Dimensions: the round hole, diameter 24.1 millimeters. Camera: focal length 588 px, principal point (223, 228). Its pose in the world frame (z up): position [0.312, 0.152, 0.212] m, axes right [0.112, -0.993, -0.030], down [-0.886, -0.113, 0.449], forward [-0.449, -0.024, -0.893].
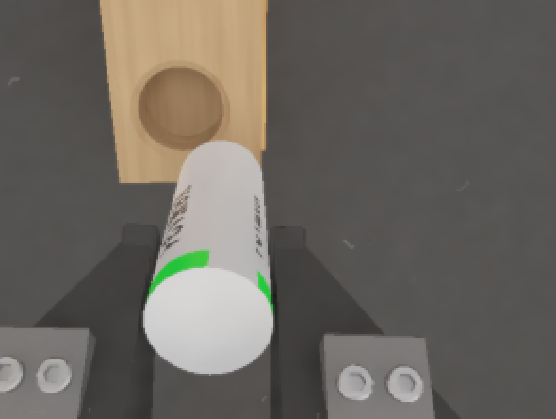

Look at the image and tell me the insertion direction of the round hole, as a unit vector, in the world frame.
[0.00, 0.00, -1.00]

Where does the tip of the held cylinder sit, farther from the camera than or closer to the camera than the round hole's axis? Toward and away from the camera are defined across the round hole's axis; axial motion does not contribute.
Farther

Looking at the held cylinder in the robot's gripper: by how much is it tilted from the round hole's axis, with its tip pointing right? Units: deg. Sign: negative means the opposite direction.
0

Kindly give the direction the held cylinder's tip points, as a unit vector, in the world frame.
[0.00, 0.00, -1.00]

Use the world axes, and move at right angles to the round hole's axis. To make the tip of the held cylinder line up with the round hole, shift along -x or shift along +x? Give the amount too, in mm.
+x, 18.1 mm

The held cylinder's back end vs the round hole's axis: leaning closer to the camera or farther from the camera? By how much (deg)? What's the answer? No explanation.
0°
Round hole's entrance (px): (180, 111)
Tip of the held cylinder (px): (221, 180)
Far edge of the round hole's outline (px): (173, 152)
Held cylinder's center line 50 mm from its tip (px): (213, 267)
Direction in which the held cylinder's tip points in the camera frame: [0.03, -0.45, 0.89]
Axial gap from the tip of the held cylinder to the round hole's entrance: 1.9 mm
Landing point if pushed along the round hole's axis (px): (221, 177)
